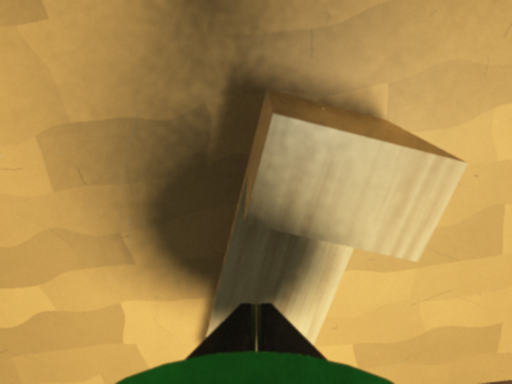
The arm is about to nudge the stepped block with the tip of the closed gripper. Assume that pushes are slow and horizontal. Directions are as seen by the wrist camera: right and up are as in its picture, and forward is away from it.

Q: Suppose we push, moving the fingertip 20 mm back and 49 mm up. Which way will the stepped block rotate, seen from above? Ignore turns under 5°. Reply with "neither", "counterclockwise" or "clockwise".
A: clockwise
